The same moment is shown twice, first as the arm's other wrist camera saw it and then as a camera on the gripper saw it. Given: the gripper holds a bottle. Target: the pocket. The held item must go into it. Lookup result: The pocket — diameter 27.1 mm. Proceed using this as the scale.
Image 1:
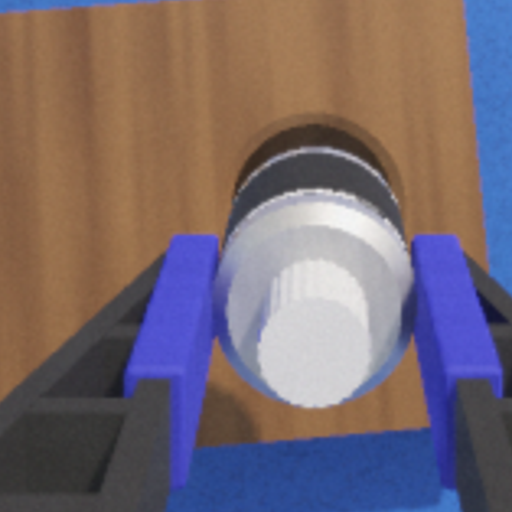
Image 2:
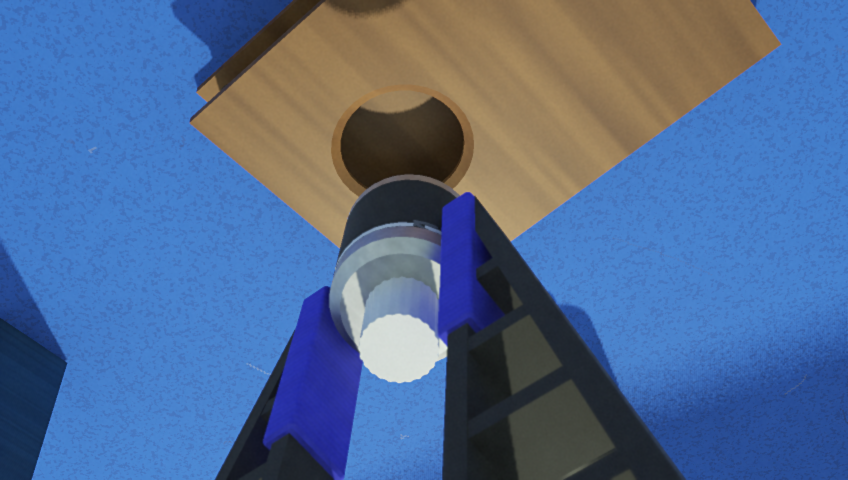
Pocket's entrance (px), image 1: (312, 207)
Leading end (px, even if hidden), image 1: (315, 230)
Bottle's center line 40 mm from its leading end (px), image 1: (314, 342)
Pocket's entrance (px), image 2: (402, 149)
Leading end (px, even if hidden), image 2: (411, 230)
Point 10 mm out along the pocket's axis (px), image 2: (405, 173)
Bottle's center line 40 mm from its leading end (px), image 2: (399, 340)
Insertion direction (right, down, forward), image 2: [-0.08, -0.58, 0.81]
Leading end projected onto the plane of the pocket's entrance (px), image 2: (401, 147)
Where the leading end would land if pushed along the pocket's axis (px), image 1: (312, 211)

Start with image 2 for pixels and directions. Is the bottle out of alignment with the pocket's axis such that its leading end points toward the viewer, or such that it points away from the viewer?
Away

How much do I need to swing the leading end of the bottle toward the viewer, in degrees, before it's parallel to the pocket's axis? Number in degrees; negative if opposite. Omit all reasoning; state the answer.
10

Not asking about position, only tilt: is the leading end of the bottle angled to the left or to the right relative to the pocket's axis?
Right

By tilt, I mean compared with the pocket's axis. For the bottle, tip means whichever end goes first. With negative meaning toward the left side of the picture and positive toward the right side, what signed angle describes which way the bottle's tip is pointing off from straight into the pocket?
+5°
